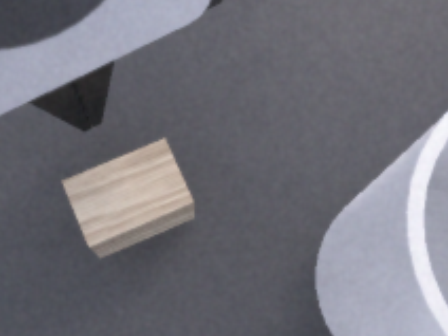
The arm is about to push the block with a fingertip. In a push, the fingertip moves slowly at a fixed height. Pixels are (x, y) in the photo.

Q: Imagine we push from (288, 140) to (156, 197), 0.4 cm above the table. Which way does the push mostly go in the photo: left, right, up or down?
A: left

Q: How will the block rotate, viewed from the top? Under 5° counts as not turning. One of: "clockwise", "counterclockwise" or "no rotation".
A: no rotation
